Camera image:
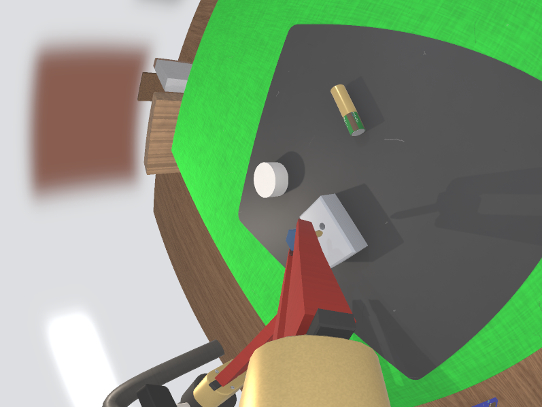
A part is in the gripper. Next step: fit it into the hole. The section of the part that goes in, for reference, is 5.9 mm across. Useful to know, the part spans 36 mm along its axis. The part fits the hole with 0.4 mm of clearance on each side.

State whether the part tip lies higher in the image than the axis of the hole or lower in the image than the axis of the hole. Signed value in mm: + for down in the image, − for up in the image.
+5
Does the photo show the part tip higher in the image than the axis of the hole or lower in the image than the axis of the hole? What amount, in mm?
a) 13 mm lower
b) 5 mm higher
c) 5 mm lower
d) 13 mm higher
c
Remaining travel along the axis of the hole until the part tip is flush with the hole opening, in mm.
9 mm
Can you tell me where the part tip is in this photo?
(321, 232)
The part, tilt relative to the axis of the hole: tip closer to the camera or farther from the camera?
Farther
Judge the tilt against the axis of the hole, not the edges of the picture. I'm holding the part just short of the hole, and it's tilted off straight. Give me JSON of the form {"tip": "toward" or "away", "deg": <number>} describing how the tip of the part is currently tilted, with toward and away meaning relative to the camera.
{"tip": "away", "deg": 3.2}
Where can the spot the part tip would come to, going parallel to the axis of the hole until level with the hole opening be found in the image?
(327, 230)
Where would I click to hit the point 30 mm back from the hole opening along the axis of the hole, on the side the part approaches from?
(299, 233)
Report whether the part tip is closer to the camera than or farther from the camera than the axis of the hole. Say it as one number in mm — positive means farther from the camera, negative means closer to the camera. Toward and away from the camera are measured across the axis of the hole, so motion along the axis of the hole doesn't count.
-5
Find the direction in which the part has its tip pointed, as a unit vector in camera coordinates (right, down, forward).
[0.64, -0.10, 0.76]
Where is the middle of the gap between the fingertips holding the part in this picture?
(299, 236)
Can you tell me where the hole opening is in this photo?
(322, 226)
